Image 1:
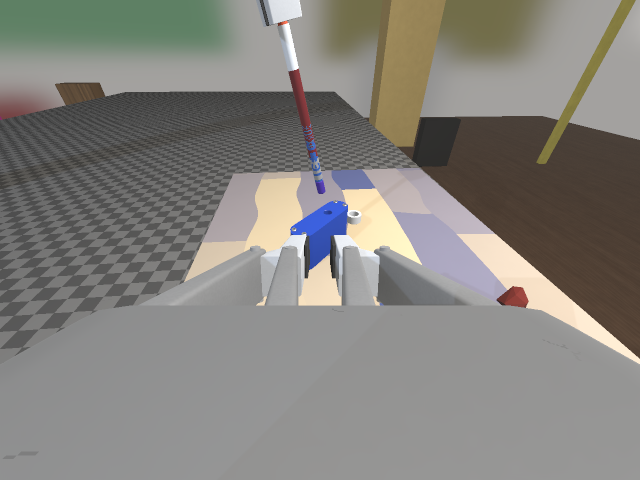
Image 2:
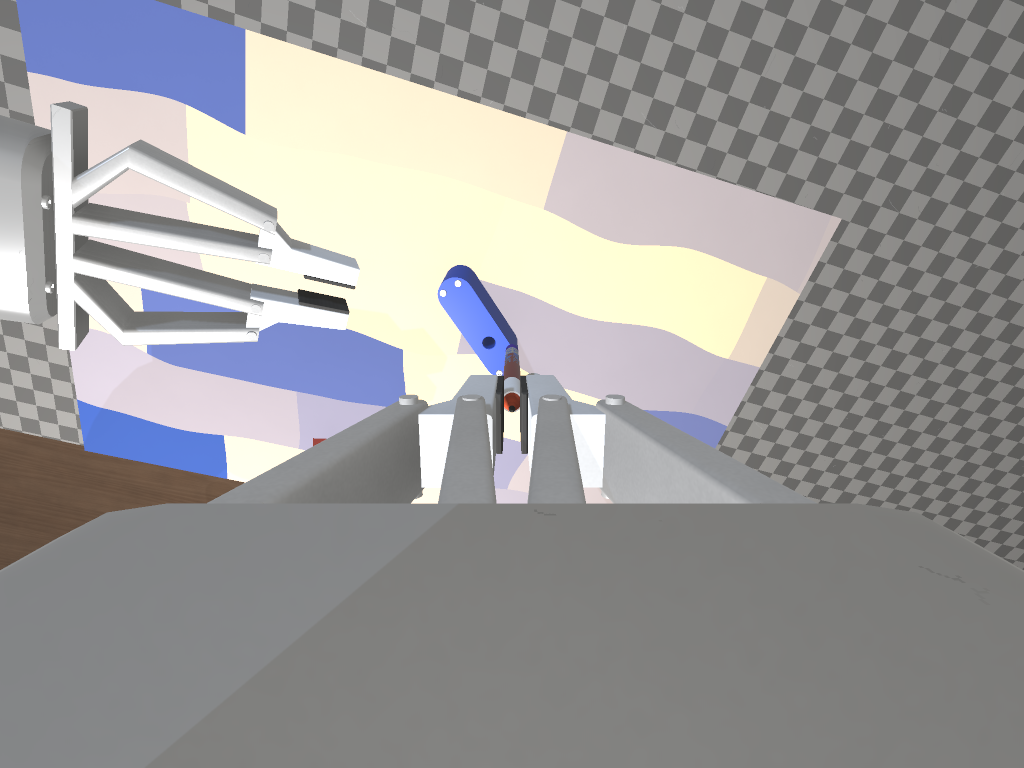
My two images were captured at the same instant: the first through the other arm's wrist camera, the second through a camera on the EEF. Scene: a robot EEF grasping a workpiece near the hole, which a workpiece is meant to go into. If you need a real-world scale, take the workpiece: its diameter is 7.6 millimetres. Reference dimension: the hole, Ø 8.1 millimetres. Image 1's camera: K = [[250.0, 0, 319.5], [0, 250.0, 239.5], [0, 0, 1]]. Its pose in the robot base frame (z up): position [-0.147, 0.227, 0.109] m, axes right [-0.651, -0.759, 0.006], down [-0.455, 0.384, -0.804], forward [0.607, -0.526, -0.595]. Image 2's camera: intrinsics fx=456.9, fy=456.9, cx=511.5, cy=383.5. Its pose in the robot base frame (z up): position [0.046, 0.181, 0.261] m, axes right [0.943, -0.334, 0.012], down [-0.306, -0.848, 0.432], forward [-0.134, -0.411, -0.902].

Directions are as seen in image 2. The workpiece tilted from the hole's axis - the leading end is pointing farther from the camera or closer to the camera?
farther
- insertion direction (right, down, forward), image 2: [-0.01, -0.43, 0.90]
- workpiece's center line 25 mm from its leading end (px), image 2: [512, 356]
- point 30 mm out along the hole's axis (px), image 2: [487, 361]
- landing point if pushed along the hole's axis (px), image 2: [511, 342]
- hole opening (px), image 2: [489, 342]
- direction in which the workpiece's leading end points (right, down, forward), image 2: [0.00, -0.22, 0.98]
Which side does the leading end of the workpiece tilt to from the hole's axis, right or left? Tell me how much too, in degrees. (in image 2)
1.2° right
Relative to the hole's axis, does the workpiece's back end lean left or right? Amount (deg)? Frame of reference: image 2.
1.2° left
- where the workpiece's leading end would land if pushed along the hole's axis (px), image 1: [321, 205]
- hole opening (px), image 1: [327, 212]
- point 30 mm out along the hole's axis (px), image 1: [328, 181]
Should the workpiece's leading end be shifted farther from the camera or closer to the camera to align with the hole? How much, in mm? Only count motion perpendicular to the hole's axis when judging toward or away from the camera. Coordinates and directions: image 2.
1 mm farther
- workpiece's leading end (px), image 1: [321, 192]
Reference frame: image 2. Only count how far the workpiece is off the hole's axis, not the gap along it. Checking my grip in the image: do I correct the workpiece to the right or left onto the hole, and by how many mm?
Left, 14 mm
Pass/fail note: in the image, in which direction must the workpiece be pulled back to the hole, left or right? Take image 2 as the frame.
Left
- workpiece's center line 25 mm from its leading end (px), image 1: [316, 168]
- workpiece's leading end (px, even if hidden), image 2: [512, 350]
